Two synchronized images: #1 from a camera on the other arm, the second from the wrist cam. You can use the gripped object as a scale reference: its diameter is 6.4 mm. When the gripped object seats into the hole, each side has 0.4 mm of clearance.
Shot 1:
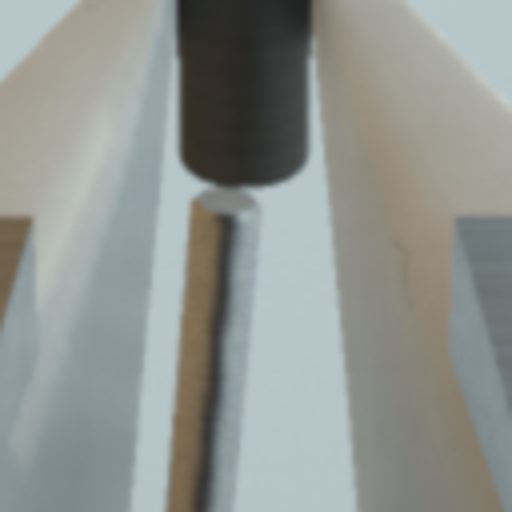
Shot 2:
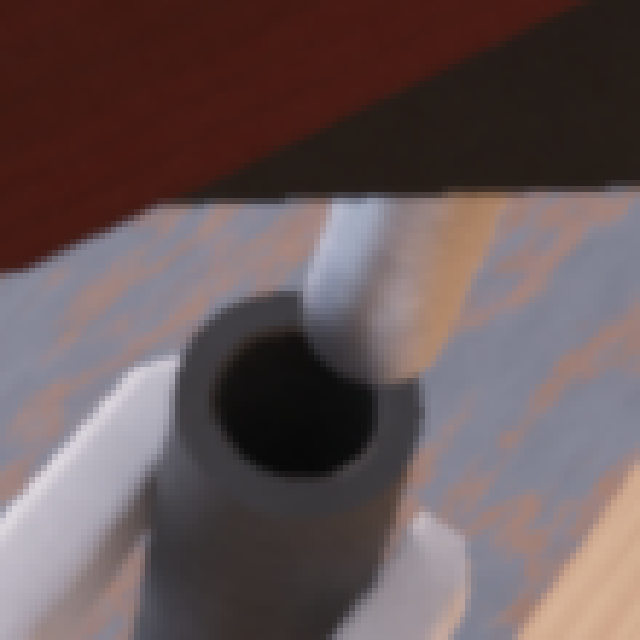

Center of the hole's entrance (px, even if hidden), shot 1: [244, 153]
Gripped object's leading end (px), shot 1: [226, 200]
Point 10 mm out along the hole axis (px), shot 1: [244, 251]
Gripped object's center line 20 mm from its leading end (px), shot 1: [209, 396]
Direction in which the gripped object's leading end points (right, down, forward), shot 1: [0.08, -0.95, -0.31]
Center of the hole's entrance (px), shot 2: [298, 403]
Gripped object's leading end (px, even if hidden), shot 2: [374, 317]
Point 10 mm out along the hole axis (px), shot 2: [322, 302]
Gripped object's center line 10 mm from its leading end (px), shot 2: [403, 241]
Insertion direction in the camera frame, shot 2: [-0.23, 0.33, 0.92]
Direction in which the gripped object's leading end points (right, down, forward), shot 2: [-0.24, 0.19, 0.95]
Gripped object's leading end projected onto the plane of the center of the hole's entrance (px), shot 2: [358, 379]
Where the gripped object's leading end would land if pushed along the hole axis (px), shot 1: [226, 138]

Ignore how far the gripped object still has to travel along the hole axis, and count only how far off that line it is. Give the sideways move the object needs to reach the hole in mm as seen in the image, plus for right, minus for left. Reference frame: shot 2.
-2.3 mm

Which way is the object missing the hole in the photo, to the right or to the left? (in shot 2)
It's missing it to the right.

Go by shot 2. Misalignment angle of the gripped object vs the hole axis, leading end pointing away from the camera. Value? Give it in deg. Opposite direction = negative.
8

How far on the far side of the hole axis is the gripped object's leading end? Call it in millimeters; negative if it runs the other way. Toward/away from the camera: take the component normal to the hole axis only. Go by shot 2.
1.9

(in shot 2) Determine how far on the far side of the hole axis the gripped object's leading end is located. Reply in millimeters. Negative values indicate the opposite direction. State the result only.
1.9

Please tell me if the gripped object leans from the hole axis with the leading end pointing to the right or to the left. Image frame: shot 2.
Left

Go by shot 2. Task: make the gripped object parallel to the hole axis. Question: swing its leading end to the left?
No

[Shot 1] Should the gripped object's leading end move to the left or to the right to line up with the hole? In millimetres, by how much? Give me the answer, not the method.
1.5 mm right

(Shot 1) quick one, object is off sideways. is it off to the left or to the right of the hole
to the left
